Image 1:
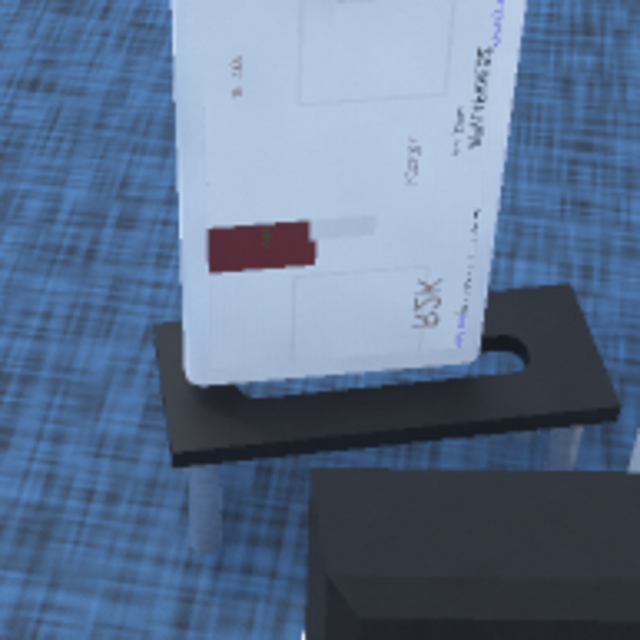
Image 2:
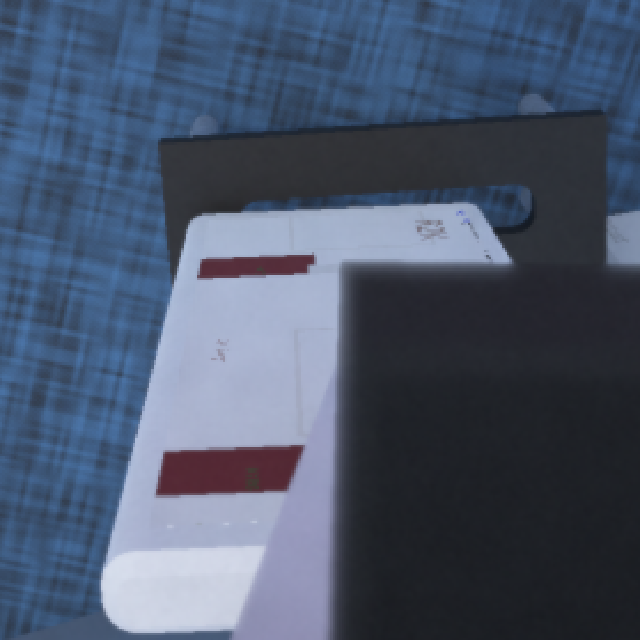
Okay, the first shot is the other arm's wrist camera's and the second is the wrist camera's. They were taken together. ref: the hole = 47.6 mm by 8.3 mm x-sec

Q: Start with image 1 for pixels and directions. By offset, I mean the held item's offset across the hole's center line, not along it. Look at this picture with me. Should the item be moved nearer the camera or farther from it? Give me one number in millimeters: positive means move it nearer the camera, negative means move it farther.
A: -2.7 mm
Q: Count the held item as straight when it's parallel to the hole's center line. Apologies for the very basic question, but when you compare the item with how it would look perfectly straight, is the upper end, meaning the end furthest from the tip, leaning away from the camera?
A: Yes
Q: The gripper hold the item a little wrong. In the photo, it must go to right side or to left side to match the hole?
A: Right side
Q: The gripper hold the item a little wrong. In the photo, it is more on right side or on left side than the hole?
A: Left side
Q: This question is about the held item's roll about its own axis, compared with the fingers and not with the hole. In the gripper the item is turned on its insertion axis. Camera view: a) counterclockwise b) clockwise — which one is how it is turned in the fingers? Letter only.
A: a
